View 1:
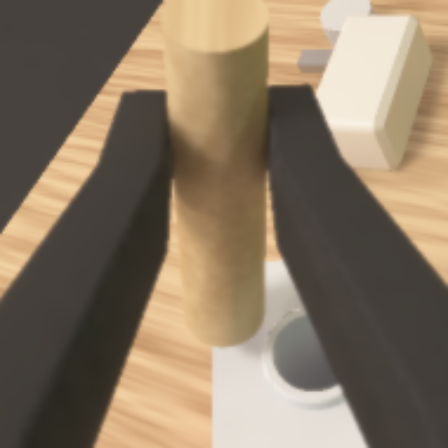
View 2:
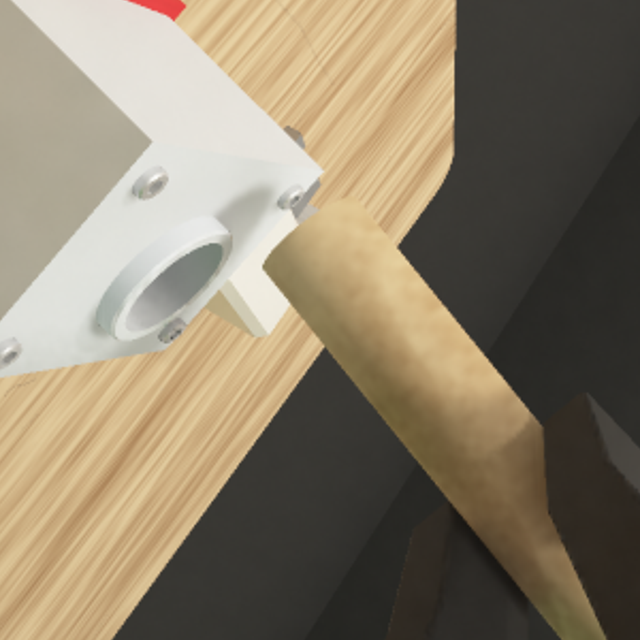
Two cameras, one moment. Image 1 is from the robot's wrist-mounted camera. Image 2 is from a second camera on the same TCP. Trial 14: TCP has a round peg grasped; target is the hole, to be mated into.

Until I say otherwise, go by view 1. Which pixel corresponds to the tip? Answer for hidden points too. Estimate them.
[224, 310]
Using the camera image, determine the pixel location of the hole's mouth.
[314, 351]
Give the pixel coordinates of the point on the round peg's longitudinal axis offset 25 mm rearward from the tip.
[222, 234]
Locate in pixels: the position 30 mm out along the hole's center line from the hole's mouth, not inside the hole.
[302, 264]
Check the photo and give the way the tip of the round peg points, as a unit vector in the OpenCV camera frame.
[0.00, 0.78, 0.63]
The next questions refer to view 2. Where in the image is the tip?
[310, 234]
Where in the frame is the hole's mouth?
[175, 287]
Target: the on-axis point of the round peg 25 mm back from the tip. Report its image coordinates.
[420, 370]
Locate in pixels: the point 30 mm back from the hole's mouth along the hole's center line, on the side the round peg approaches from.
[325, 438]
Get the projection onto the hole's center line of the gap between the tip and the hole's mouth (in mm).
7.3
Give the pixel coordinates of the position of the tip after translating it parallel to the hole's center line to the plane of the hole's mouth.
[274, 198]
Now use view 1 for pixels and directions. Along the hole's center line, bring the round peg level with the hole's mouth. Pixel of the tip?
[228, 330]
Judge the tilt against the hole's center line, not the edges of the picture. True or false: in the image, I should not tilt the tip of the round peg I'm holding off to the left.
True
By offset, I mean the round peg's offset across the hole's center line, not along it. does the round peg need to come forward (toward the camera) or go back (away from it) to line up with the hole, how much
forward, 8.8 mm
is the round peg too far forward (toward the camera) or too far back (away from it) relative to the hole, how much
too far back, 8.8 mm
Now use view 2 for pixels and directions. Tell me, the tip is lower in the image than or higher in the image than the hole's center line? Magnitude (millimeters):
18.7 mm higher
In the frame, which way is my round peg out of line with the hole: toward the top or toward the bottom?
top
